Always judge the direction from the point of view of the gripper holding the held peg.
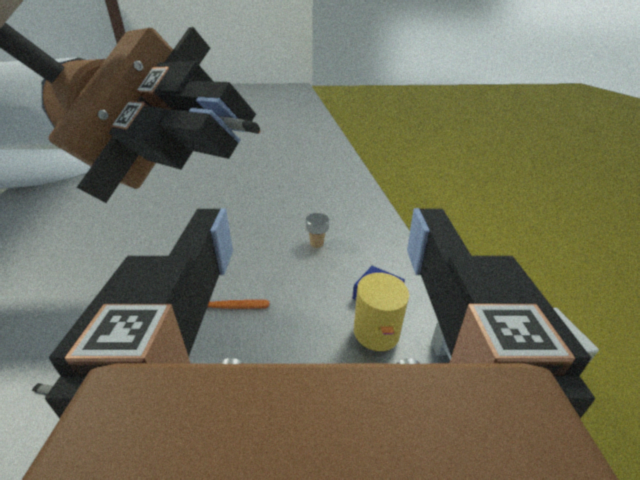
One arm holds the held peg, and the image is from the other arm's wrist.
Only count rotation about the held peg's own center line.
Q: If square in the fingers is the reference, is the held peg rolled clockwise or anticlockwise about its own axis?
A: Clockwise
